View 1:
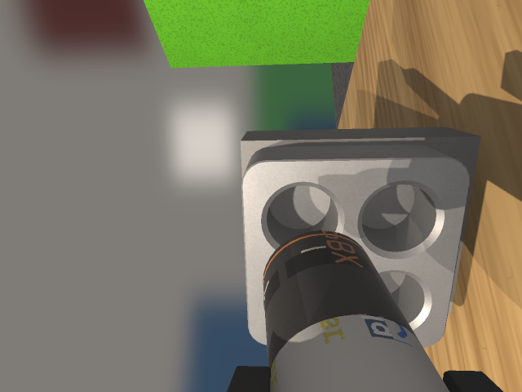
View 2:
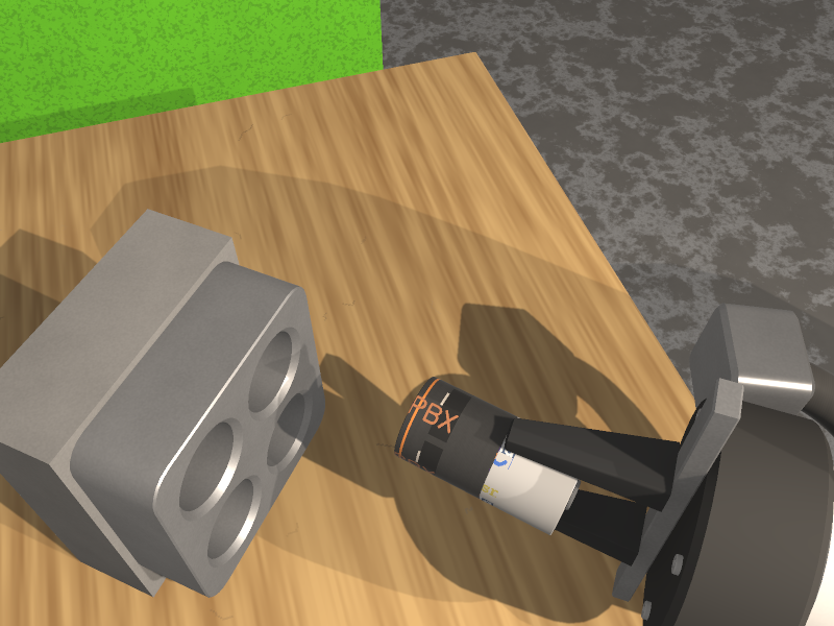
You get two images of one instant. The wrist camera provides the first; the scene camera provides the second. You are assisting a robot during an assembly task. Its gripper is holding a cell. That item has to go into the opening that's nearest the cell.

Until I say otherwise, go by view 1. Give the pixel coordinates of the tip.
(317,277)
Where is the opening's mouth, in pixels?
(302,221)
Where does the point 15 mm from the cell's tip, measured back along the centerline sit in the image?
(330,322)
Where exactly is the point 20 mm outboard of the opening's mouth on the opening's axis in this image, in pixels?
(306,246)
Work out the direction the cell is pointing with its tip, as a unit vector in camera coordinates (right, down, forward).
[-0.03, -0.37, 0.93]
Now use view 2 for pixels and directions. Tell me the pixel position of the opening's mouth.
(275,374)
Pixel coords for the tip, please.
(414,415)
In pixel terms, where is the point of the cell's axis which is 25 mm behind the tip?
(490,453)
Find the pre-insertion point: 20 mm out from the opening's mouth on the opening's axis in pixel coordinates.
(333,396)
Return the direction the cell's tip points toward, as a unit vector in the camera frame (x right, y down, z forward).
[-0.88, -0.41, 0.22]
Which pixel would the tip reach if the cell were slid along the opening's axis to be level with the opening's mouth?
(282,365)
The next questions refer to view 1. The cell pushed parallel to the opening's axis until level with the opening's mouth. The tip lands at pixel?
(304,211)
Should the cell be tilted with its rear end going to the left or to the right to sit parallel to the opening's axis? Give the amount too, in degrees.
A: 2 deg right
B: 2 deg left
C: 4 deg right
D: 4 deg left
D
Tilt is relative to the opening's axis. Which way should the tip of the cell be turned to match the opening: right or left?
Right
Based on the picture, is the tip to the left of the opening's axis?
no
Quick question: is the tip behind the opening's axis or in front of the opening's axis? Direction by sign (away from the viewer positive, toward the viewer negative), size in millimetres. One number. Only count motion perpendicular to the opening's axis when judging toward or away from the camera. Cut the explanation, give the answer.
-3.9
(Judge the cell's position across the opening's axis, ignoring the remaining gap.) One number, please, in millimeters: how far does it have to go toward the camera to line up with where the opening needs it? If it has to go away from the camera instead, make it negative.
-3.9 mm
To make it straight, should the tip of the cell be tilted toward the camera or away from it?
The tip should be tilted 5° away from the camera.
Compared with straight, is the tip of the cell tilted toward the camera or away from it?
The tip is tilted 5° toward the camera.
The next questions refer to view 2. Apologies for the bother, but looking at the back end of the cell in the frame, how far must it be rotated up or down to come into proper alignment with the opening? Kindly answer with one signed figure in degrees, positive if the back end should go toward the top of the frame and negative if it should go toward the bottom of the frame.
+6°
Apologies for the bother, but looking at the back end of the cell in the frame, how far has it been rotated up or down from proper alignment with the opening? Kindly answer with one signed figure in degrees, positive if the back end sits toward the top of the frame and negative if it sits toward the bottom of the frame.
-6°
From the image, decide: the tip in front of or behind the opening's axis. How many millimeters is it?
2.7 mm behind
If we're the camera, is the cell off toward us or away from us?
away from us
